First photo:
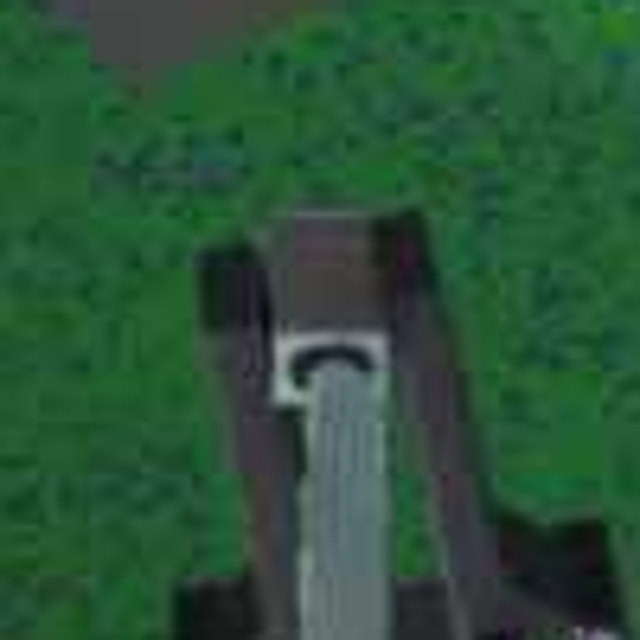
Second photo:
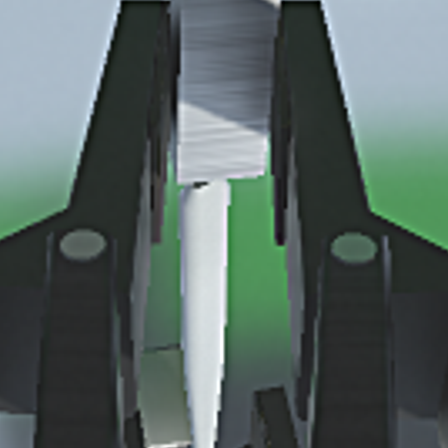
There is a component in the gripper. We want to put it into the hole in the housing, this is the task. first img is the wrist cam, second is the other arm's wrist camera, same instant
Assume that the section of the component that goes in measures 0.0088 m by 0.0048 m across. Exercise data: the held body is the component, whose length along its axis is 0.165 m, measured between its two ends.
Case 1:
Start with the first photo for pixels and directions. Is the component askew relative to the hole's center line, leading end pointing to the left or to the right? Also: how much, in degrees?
right, 2°

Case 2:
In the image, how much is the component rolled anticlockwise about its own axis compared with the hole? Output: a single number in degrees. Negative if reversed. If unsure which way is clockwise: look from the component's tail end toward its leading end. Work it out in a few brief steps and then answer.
Across its leading end, its midline runs from [326, 369] to [365, 386]
Matched to the hole, that would run from [324, 377] to [367, 377]
So it's rolled about 25° clockwise
=> -25

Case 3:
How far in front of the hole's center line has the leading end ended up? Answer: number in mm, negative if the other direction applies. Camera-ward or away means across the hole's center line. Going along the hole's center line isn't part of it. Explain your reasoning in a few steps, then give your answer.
The first photo: leading end at [346, 377], hole at [332, 369]
The second photo: leading end at [203, 177], hole at [215, 160]
Let g be the gap along the axis, d the offset away from the first photo's camera, and s the offset to the right in the first photo
s ≈ 1.6 mm
In the first photo it looks 1.2 mm out along the axis: 0.46 g + 0.89 d - 0.01 s = 1.2
In the second photo it looks 2.8 mm out along the axis: 0.73 g + 0.68 d + 0.07 s = 2.8
Solving: g = 4.6 mm, d = -1.0 mm
=> 1.0

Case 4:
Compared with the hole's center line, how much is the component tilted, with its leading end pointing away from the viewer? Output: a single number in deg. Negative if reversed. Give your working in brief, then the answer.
If it were straight, the component would be seen about 28° from end-on
It's seen about 19° from end-on
Its tail end leans 28 - 19 = 9° toward the viewer, so its leading end points away from the viewer
=> 9
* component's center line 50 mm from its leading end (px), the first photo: [345, 539]
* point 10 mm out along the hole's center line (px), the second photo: [212, 205]
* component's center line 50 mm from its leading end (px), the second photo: [203, 331]
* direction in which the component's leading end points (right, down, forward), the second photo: [-0.01, -0.74, -0.67]
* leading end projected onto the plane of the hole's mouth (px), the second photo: [204, 155]
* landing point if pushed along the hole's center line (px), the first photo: [343, 359]

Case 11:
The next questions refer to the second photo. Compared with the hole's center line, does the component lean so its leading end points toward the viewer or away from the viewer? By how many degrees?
toward, 9°

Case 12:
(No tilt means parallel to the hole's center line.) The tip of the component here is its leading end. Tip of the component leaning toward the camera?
Yes
